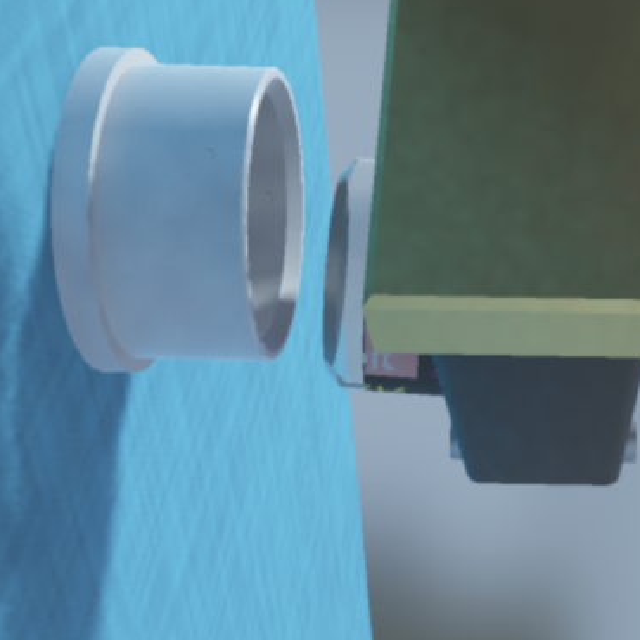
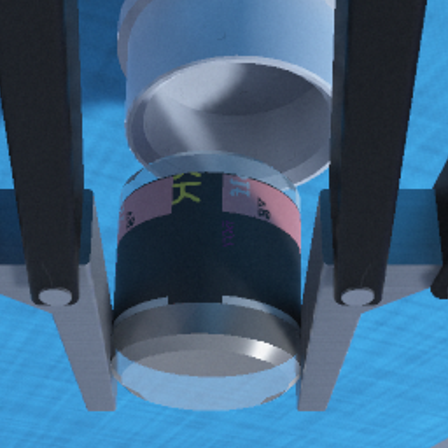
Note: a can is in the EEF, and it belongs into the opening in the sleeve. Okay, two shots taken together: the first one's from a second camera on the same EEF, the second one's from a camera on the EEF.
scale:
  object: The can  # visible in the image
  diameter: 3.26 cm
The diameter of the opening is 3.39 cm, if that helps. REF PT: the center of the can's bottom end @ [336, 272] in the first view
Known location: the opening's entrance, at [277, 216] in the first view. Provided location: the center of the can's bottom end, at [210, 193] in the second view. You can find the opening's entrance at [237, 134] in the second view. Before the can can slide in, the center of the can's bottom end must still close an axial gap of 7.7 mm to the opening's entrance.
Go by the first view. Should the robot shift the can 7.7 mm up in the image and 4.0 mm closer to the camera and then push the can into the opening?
No. Tilt the can's rear end 3 degrees up in the image and 3 degrees closer to the camera, pivoting on its leading end. Then make that move, and slide it straight in.
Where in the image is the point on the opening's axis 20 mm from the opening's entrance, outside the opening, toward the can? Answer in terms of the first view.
[422, 220]
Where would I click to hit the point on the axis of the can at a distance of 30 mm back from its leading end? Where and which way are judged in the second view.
[206, 345]
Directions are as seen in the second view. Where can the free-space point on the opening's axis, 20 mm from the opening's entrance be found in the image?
[237, 229]
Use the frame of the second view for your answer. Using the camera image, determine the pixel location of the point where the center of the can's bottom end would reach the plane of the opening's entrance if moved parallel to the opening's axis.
[210, 159]
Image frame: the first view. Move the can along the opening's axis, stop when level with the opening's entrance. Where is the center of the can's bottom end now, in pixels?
[282, 271]
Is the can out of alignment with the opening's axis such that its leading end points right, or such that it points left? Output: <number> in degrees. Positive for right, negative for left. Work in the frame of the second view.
1
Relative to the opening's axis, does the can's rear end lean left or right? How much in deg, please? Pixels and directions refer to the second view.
Left, 1 degree
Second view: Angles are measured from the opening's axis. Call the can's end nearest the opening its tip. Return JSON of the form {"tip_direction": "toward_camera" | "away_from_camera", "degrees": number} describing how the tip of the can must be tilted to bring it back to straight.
{"tip_direction": "away_from_camera", "degrees": 4}
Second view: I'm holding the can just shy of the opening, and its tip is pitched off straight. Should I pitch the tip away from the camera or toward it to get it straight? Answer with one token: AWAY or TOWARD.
AWAY
